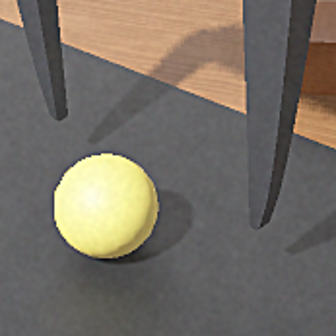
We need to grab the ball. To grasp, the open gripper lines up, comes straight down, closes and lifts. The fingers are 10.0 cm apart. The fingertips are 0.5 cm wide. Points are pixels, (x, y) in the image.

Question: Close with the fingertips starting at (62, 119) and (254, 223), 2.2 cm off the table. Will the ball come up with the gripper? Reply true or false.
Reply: false
